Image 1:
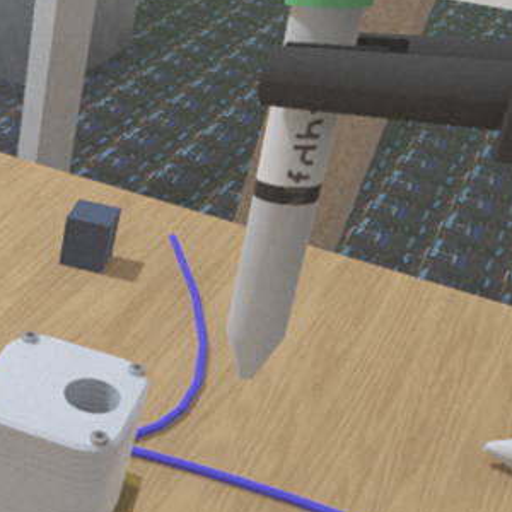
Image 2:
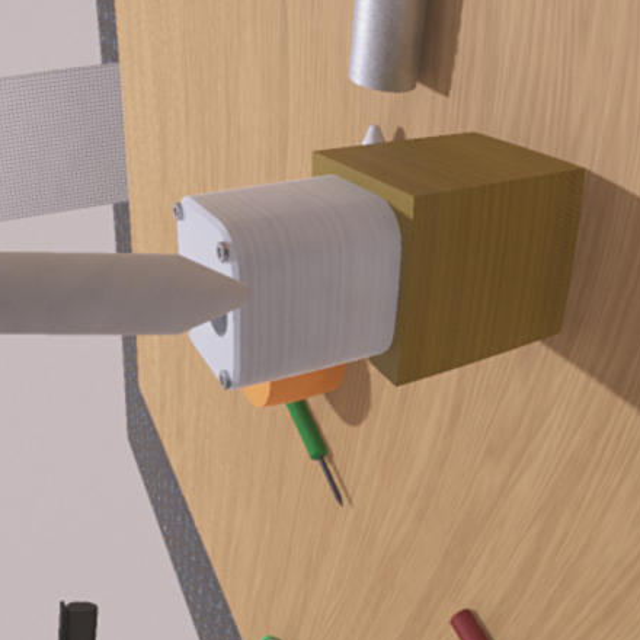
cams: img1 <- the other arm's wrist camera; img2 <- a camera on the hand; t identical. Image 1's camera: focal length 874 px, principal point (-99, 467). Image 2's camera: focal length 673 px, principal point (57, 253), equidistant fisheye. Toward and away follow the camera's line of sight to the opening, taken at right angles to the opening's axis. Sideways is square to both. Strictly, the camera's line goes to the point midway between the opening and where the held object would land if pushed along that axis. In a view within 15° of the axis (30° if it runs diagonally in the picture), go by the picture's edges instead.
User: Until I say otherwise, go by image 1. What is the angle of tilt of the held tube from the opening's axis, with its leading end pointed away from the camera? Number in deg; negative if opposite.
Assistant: -9.0

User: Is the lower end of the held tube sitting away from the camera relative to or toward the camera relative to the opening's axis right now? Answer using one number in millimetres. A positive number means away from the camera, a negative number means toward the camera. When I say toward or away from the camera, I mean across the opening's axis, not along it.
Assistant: 17.0

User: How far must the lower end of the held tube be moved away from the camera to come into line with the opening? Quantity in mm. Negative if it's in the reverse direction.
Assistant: -17.0

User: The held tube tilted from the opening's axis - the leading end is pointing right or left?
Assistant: right
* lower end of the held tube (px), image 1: (245, 376)
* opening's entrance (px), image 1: (92, 395)
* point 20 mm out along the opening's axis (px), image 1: (104, 339)
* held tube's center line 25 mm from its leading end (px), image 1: (263, 295)
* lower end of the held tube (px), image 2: (247, 294)
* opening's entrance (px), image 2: (215, 305)
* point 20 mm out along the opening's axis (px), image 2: (142, 319)
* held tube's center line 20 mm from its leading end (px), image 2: (147, 294)
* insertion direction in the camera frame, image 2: [0.98, -0.16, 0.09]
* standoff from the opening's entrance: 7.2 mm
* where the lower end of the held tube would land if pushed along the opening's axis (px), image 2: (279, 288)
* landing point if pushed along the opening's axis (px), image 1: (238, 396)

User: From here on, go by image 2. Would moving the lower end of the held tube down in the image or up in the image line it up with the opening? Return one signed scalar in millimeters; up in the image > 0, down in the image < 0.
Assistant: -1.0
